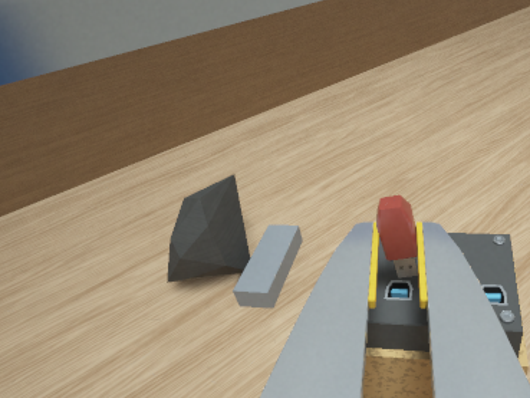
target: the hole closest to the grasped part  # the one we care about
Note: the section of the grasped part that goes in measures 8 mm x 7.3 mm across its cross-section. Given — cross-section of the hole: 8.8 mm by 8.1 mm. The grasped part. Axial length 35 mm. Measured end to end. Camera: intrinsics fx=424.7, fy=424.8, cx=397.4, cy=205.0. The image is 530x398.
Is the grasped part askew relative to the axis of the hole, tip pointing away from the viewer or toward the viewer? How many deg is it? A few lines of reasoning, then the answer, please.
If it were straight, the grasped part would be seen about 43° from end-on
It's seen about 43° from end-on
Its top leans 43 - 43 = 0°
Answer: 0 deg
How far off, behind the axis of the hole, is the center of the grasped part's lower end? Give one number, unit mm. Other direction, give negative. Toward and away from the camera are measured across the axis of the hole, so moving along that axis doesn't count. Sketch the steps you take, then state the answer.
Tip at x=408, y=270, hole at x=399, y=289
Gap along the axis ≈ 10.5 mm
Pushed straight in, it lands at x=409, y=287
Its miss has a component of 1.5 px away from the viewer
Scale that way ≈ 1.88 px/mm
Offset = 1.5 / 1.88 = 0.8 mm
Answer: 0.8
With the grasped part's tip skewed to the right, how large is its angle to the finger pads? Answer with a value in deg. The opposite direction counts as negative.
11
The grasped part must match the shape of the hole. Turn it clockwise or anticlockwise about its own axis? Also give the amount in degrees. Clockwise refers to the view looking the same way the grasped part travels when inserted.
7 deg clockwise
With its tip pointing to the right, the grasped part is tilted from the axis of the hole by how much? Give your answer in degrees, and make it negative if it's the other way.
8
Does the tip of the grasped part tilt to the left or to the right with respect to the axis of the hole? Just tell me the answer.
Right
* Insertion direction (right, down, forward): [0.06, 0.78, 0.62]
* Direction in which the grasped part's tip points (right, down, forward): [0.19, 0.76, 0.62]
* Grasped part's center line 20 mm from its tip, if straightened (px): x=405, y=232
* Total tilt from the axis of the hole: 8 deg
